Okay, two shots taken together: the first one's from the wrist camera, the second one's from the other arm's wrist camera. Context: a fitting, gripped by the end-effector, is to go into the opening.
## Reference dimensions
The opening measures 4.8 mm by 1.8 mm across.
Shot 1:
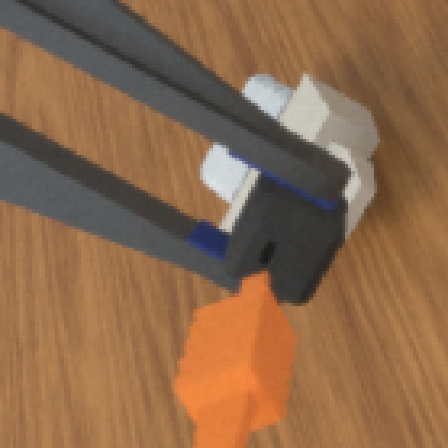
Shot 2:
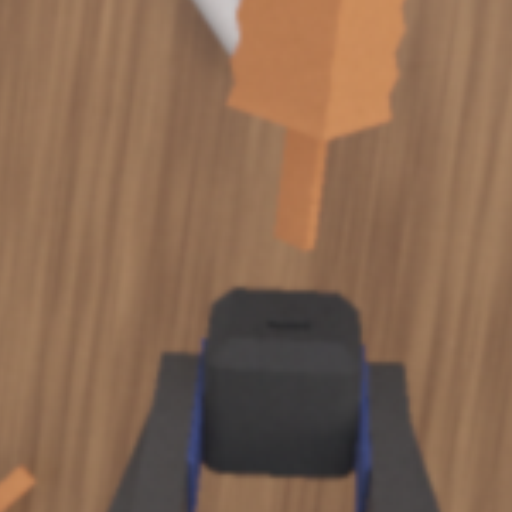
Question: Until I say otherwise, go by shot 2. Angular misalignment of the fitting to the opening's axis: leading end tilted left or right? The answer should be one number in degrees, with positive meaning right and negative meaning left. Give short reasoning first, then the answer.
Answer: Leading end at [293, 242]
20 mm back along its center line: [315, 60]
If it were straight, that would be at [303, 60]
The difference has a component of 11.9 px right
At about 10.04 px/mm, that's 11.9 / 10.04 = 1.2 mm
Its back end leans asin(1.2 / 20) = 3° that way, so its leading end points left
=> -3
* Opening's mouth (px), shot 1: [267, 254]
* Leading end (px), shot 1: [256, 278]
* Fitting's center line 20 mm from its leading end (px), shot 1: [241, 345]
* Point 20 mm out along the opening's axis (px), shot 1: [256, 309]
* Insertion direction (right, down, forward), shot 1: [0.16, -0.55, 0.82]
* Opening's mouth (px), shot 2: [290, 324]
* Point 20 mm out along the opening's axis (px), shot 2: [299, 154]
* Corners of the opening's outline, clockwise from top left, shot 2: [269, 319], [312, 321], [312, 329], [269, 327]
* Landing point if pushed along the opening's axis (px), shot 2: [289, 329]
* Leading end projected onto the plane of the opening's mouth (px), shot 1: [262, 250]
